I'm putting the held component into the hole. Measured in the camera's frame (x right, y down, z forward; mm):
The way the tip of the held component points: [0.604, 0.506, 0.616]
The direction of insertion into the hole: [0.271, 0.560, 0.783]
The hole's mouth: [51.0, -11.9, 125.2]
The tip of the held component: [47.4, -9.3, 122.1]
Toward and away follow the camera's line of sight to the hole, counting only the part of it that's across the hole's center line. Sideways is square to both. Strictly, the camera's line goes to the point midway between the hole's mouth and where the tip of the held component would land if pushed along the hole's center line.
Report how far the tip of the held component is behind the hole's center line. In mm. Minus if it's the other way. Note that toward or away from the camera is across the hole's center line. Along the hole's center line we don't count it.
-4.6

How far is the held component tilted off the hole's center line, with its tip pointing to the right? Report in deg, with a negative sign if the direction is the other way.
22

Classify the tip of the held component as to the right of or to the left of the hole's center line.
Left
